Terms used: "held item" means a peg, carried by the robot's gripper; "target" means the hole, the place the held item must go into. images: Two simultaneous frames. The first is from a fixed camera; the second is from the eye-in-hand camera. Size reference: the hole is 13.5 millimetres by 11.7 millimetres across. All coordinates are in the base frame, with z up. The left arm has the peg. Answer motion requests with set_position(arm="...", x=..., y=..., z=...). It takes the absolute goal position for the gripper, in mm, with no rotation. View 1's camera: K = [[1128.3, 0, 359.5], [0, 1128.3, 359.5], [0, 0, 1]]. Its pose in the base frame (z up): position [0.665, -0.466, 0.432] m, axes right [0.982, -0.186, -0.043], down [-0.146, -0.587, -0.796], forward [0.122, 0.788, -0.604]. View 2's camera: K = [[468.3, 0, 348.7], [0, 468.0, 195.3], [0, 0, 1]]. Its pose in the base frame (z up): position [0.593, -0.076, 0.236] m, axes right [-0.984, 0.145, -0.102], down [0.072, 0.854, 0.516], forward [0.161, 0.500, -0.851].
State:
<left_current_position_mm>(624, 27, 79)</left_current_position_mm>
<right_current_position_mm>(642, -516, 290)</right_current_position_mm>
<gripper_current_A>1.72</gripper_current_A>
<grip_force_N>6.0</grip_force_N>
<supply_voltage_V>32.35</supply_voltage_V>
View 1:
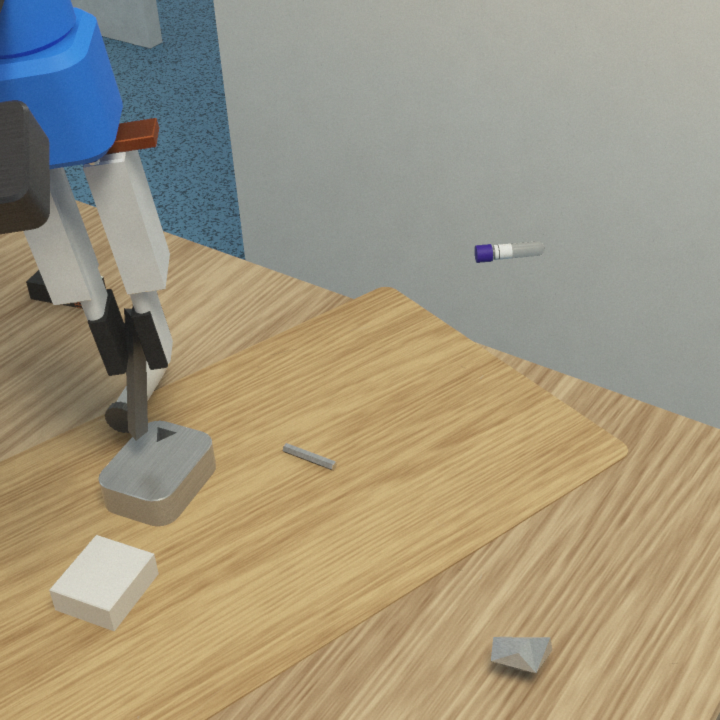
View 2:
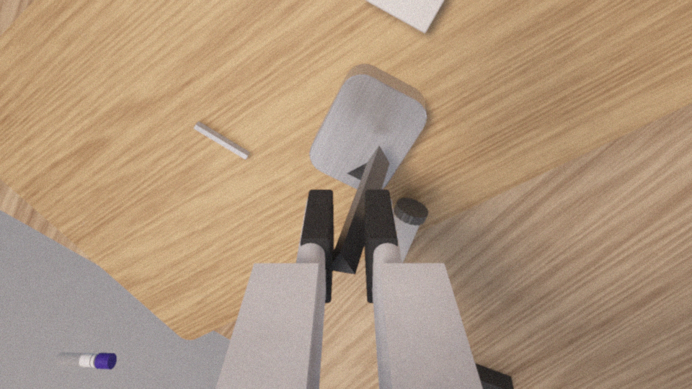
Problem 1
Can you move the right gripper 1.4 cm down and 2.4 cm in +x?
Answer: set_position(arm="right", x=666, y=-516, z=276)
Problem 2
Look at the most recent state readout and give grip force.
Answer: 6.0 N
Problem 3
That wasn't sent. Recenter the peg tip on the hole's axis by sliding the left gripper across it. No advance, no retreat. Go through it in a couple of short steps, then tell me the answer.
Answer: Now at (624, 27, 79)
Move by (13, 18, 0)
x: 624 + 13 = 637
y: 27 + 18 = 45
z: 79 + 0 = 79
Answer: set_position(arm="left", x=637, y=45, z=79)
